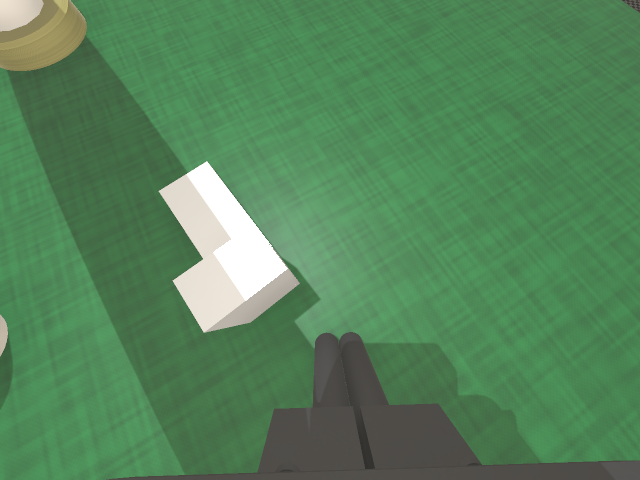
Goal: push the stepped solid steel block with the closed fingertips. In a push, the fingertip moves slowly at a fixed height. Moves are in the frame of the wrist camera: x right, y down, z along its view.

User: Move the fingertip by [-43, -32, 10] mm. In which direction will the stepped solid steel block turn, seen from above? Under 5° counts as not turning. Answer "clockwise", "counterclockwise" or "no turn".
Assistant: no turn

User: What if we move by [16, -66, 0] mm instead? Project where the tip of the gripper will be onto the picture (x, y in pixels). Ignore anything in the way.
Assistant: [365, 232]
